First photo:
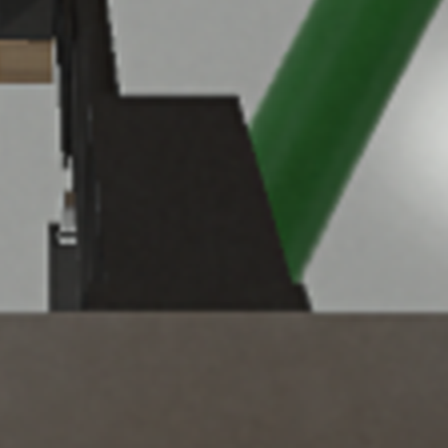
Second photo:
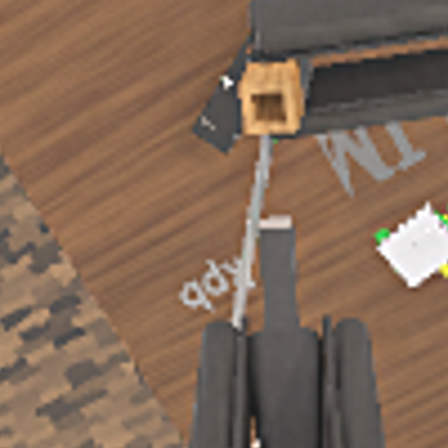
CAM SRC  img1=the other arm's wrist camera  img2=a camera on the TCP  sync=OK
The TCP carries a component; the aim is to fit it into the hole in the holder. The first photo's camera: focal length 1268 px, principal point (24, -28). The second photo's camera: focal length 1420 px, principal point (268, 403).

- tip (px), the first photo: (75, 198)
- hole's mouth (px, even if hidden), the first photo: (24, 62)
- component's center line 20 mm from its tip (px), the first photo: (67, 290)
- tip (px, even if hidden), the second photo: (276, 229)
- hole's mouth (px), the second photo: (268, 108)
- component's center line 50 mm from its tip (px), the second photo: (287, 407)
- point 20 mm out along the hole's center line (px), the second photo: (251, 164)
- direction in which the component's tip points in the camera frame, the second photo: [-0.02, -0.54, 0.84]
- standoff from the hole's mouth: 26.0 mm
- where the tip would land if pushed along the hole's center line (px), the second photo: (296, 152)
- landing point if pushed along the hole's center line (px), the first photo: (79, 80)
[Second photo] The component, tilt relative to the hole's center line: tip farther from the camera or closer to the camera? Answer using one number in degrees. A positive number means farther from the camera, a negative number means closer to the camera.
6
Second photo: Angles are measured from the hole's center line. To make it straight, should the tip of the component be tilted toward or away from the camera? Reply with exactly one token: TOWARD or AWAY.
TOWARD
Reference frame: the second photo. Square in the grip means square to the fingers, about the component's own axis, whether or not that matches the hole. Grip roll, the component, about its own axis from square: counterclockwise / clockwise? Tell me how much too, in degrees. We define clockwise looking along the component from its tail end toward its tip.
Can't tell exactly from this view: probably between 24° clockwise and 13° counterclockwise. I'd look again from closer, or from another side.
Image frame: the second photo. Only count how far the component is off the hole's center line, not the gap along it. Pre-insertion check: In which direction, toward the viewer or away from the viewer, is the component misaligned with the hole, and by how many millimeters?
Away from the viewer, 6.2 mm
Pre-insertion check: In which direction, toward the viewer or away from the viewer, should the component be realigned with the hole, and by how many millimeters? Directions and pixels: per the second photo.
Toward the viewer, 6.2 mm
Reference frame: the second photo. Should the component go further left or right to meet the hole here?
left
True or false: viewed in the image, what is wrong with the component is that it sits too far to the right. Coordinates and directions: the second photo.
True
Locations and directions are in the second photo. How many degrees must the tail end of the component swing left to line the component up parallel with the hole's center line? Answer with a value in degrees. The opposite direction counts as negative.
8
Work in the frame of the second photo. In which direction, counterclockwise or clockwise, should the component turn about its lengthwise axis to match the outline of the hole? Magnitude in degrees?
Hard to tell from this view: somewhere between 9° clockwise and 28° counterclockwise. A closer look or another angle would help.
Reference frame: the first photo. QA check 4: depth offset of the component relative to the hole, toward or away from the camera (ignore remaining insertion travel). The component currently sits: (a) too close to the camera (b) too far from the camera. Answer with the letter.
a
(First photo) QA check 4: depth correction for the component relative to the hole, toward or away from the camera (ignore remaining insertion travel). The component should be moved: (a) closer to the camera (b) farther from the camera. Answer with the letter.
b
